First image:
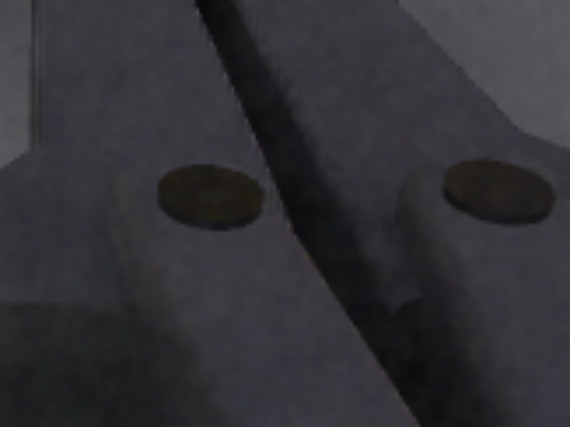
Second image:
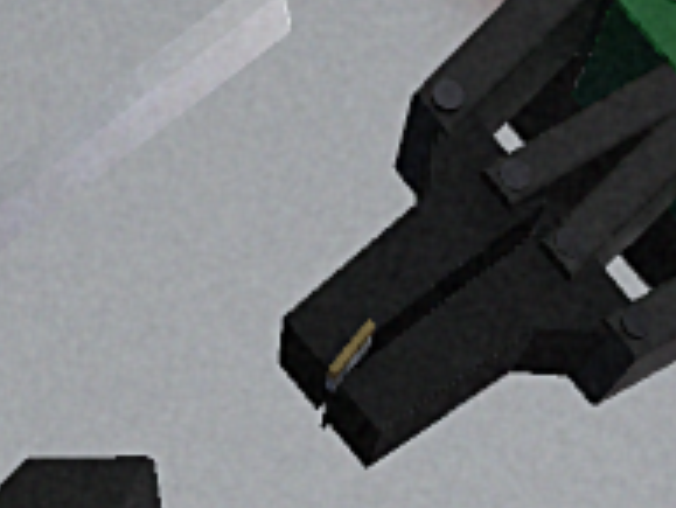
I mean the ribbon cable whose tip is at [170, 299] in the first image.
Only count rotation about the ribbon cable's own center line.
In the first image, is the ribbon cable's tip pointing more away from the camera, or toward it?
Away

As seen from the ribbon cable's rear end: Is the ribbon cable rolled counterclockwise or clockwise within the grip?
Clockwise
